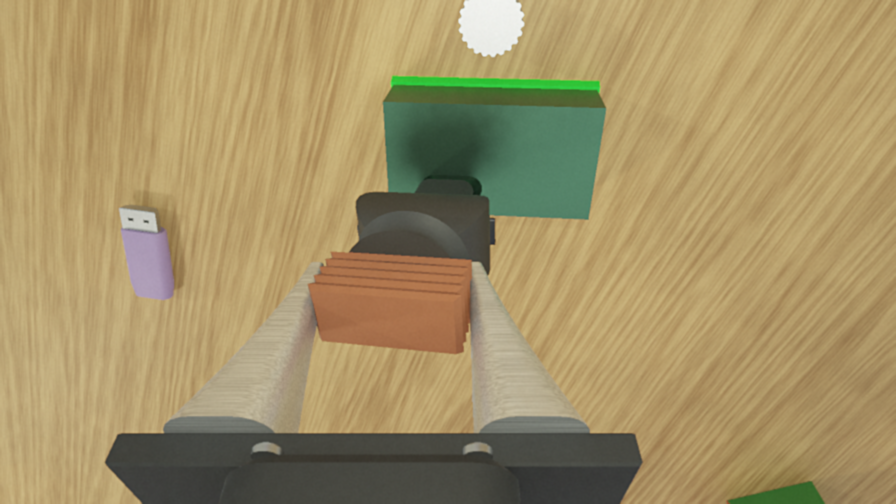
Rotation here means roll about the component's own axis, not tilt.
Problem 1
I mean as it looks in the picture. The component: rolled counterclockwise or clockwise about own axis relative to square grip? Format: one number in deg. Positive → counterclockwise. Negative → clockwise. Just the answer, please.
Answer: 3
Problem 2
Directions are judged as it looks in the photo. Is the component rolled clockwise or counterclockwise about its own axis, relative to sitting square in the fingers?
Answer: counterclockwise
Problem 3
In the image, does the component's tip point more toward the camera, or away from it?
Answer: away
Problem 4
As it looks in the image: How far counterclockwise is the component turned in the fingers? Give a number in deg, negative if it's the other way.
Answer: 3
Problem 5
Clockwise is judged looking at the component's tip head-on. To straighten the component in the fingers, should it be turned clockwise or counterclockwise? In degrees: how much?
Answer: counterclockwise, 3 degrees
